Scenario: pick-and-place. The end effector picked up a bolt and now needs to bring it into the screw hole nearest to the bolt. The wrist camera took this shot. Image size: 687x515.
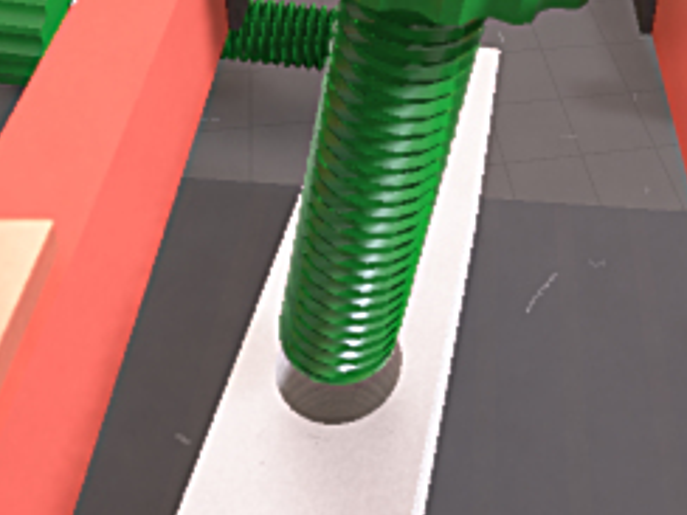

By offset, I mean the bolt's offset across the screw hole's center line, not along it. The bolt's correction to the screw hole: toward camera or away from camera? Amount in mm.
Away from camera, 0.8 mm.

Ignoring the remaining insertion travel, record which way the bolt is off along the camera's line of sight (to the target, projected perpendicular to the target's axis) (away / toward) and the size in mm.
Toward, 0.8 mm

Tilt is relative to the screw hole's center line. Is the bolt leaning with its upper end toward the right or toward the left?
Its upper end is leaning toward the right.
